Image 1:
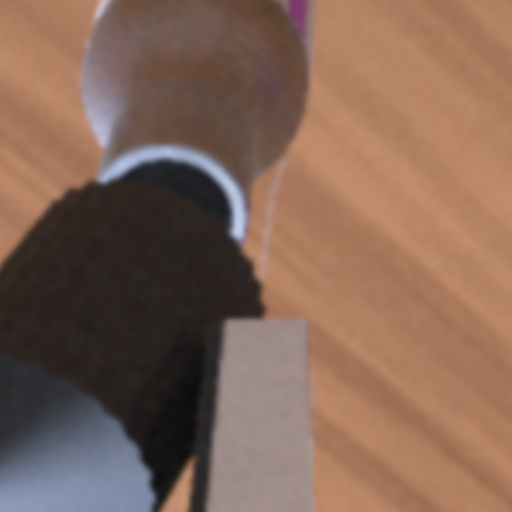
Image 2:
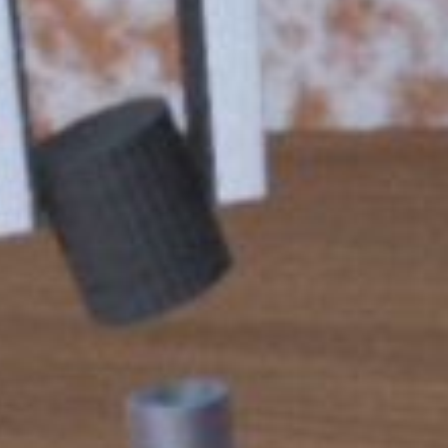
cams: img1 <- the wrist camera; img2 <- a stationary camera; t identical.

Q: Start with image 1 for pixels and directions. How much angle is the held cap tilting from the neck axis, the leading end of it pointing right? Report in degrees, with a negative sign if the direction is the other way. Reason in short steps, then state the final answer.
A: Leading end at (148, 285)
20 mm back along its center line: (48, 429)
If it were straight, that would be at (120, 421)
The difference has a component of 69.8 px left
At about 12.97 px/mm, that's 69.8 / 12.97 = 5.4 mm
Its back end leans asin(5.4 / 20) = 16° that way, so its leading end points right
Answer: 16
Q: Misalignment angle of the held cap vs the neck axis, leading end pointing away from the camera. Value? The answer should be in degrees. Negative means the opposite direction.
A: -8
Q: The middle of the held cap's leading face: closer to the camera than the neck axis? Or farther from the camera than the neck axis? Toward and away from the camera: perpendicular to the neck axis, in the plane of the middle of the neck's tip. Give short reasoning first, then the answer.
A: Image 1: leading end at (148, 285), neck at (169, 216)
Image 2: leading end at (161, 288), neck at (176, 393)
Let g be the gap along the axis, d the offset away from image 1's camera, and s the offset to the right in image 1
s ≈ -0.6 mm
In image 1 it looks 6.2 mm out along the axis: 0.5 g + 0.86 d = 6.2
In image 2 it looks 15.0 mm out along the axis: 0.97 g - 0.25 d - 0.02 s = 15.0
Solving: g = 15.1 mm, d = -1.5 mm
Answer: closer
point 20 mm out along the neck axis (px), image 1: (146, 332)
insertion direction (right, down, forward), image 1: [0.01, -0.56, 0.83]
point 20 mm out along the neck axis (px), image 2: (161, 256)
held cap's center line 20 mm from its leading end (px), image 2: (107, 161)
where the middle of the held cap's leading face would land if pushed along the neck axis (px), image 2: (172, 390)
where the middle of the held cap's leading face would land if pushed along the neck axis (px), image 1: (165, 200)
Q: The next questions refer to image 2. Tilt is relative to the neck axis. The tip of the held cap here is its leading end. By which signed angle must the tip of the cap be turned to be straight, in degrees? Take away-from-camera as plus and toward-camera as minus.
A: -7°
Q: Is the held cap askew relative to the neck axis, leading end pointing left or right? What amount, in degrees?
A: right, 16 degrees
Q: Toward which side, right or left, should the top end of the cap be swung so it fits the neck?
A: right
